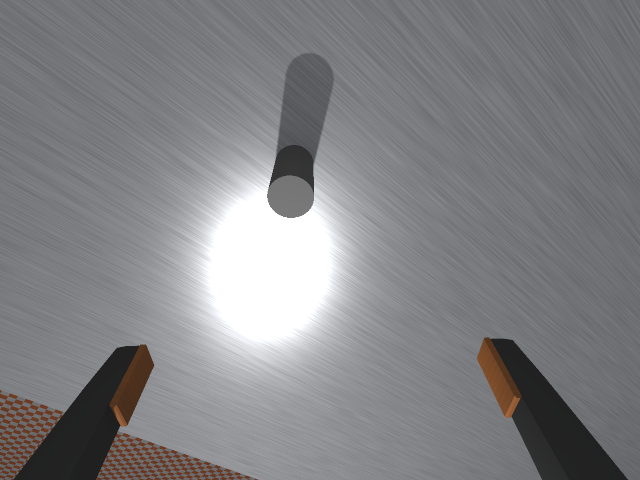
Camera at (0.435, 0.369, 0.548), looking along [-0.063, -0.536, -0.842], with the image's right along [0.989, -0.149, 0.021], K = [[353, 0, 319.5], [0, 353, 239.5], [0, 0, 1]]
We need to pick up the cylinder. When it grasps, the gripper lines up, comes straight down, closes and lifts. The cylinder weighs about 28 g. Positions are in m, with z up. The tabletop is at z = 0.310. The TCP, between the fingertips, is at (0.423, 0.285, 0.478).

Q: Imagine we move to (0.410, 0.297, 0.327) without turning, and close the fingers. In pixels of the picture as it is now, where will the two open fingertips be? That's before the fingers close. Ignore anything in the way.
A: (213, 153) and (366, 151)

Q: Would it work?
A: No
